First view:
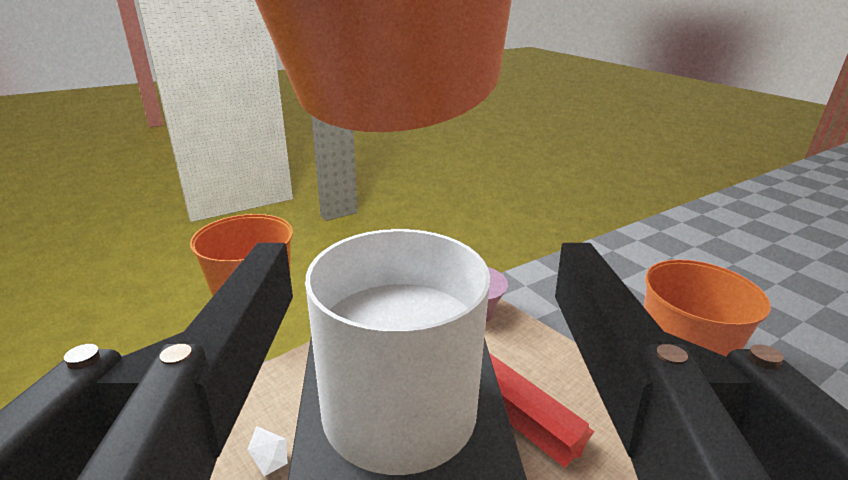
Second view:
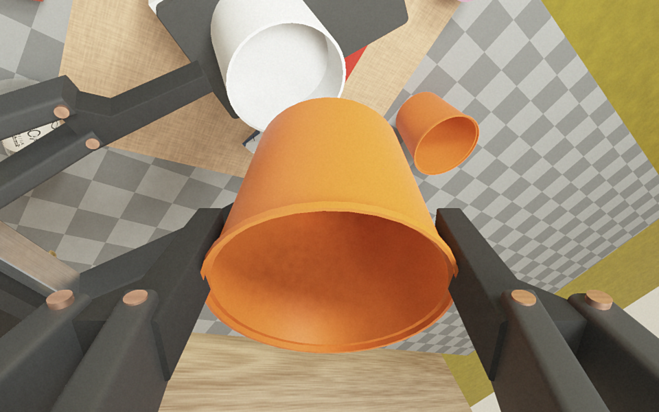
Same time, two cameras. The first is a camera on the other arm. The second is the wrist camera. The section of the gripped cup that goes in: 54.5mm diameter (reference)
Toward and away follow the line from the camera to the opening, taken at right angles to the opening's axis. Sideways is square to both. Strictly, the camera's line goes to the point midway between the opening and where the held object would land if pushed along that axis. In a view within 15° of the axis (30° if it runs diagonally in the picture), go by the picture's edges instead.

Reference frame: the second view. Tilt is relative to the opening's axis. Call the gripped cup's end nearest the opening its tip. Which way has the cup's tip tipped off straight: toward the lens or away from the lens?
Away from the lens, by 7.0°.
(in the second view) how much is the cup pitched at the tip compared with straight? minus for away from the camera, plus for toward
-7.0°
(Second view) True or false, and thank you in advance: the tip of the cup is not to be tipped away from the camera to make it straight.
True
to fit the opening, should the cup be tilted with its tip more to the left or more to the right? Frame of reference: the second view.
left
